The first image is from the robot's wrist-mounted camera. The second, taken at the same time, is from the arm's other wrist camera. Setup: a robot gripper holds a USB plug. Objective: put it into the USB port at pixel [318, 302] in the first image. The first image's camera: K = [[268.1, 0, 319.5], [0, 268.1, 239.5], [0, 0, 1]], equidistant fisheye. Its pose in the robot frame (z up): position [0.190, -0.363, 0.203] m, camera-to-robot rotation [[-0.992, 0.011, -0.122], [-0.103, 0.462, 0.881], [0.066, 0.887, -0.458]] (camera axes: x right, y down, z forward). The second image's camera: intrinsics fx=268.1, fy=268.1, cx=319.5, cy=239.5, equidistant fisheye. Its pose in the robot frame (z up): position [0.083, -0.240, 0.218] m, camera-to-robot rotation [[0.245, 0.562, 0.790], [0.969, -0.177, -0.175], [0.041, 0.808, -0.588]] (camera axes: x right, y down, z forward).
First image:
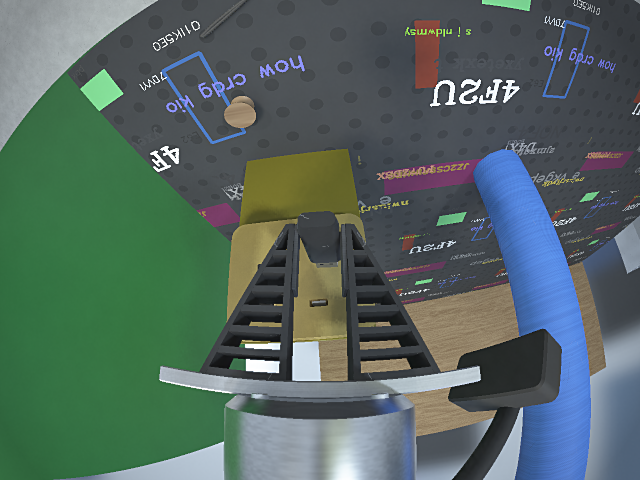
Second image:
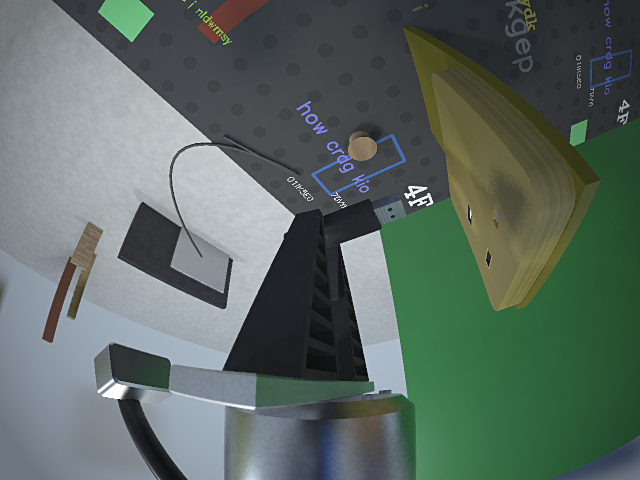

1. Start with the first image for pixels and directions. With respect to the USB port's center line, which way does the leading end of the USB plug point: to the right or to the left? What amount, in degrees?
2° right
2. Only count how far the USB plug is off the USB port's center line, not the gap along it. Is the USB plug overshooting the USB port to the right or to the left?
right
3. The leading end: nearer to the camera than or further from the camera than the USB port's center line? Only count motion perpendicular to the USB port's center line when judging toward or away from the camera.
Further
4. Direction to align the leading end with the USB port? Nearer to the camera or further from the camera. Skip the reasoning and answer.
Nearer
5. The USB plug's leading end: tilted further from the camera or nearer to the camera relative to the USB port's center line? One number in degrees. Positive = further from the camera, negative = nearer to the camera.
2
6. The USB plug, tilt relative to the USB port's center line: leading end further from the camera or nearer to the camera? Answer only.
Further
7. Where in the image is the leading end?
(327, 263)
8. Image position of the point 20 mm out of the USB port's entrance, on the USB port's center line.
(315, 295)
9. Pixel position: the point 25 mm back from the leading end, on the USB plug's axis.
(323, 246)
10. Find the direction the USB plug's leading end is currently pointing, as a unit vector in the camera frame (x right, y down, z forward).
[0.11, 0.42, 0.90]
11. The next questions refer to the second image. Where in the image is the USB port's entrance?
(496, 216)
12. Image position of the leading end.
(402, 204)
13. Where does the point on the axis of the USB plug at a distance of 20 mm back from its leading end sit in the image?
(358, 220)
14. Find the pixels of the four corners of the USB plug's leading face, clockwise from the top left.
(398, 191), (401, 199), (407, 216), (404, 208)
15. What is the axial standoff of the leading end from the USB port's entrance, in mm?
37.3
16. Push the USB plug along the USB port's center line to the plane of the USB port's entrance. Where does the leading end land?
(484, 179)
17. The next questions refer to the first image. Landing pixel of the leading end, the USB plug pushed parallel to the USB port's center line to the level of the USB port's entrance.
(330, 283)
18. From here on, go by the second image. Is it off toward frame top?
Yes
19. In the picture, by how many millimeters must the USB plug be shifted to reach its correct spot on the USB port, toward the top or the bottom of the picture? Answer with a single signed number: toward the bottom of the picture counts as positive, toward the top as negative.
+16.1 mm
